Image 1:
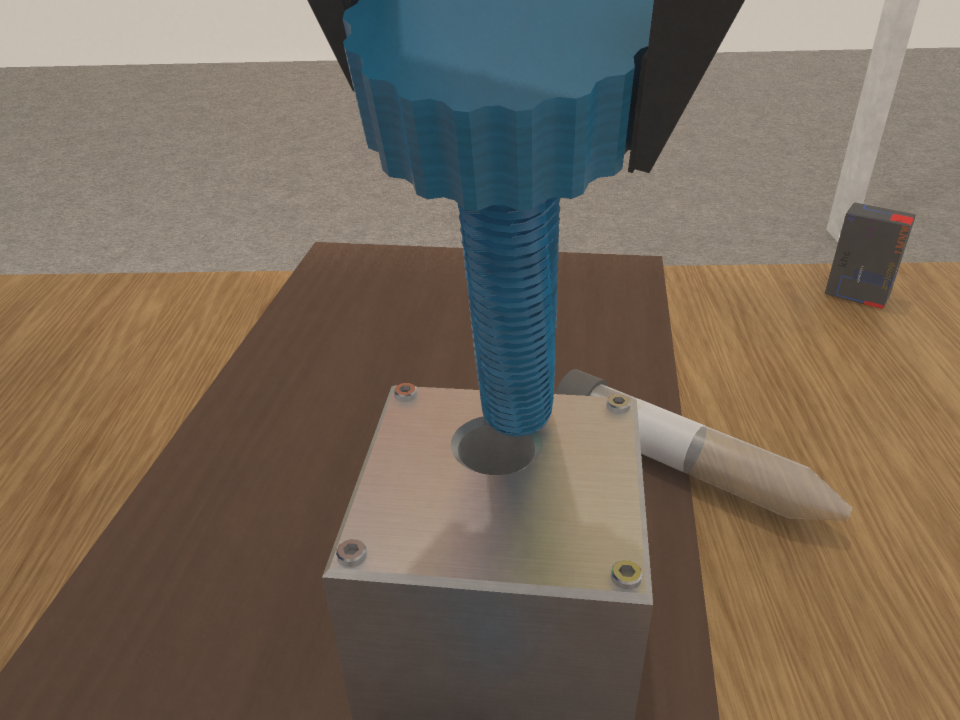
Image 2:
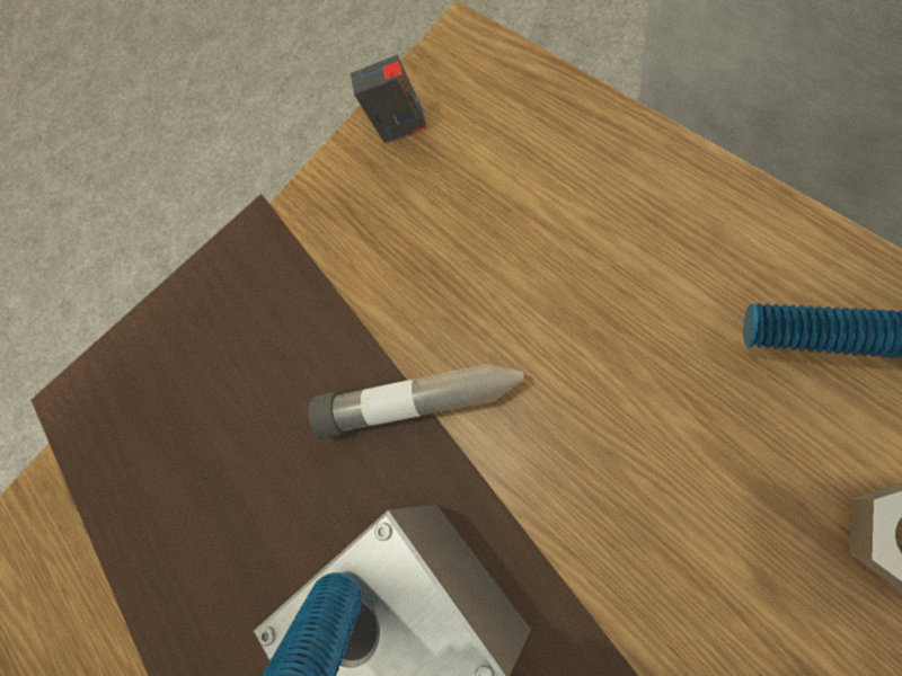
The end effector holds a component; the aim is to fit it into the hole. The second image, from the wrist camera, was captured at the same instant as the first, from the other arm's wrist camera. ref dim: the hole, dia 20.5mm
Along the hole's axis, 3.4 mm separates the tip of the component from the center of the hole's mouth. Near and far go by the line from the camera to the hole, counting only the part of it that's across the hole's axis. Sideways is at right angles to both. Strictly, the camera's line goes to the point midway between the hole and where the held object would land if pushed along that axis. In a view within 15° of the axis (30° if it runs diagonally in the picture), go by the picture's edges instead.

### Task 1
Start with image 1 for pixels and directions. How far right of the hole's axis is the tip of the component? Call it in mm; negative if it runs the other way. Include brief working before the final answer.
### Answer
Leading end at [517, 406], hole at [496, 443]
Gap along the axis ≈ 3.4 mm
Pushed straight in, it lands at [517, 416]
Its miss has a component of 21.0 px right
Scale that way ≈ 3.7 px/mm
Offset = 21.0 / 3.7 = 5.7 mm
Answer: 5.7

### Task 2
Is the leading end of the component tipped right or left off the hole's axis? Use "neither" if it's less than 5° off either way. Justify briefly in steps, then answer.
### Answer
Leading end at [517, 406]
50 mm back along its center line: [512, 288]
If it were straight, that would be at [518, 239]
The difference has a component of 6.8 px left
At about 4.38 px/mm, that's 6.8 / 4.38 = 1.6 mm
Its rear end leans asin(1.6 / 50) = 2° that way, so its leading end points right
Answer: neither

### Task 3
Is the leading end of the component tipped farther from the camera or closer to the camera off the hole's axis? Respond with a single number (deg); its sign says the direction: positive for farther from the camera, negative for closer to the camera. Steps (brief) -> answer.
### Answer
If it were straight, the component would be seen about 52° from end-on
It's seen about 31° from end-on
Its rear end leans 52 - 31 = 21° closer to the camera, so its leading end points farther from the camera
Answer: 21

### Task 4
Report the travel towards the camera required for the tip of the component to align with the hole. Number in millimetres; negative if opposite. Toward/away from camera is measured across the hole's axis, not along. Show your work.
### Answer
Image 1: leading end at [517, 406], hole at [496, 443]
Image 2: leading end at [337, 597], hole at [349, 631]
Let g be the gap along the axis, d the offset away from image 1's camera, and s the offset to the right in image 1
s ≈ 5.7 mm
In image 1 it looks 10.0 mm out along the axis: 0.76 g + 0.65 d - 0.01 s = 10.0
In image 2 it looks -12.6 mm across the axis (down is positive): -0.96 d - 0.27 s = -12.6
Solving: g = 3.4 mm, d = 11.5 mm
Answer: 11.5
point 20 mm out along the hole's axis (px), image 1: [495, 382]
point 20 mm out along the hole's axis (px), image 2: [323, 646]
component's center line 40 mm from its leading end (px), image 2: [306, 662]
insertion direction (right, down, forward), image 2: [0.26, 0.26, 0.93]
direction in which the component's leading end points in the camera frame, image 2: [0.02, -0.01, 1.00]
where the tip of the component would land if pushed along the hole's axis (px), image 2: [341, 595]
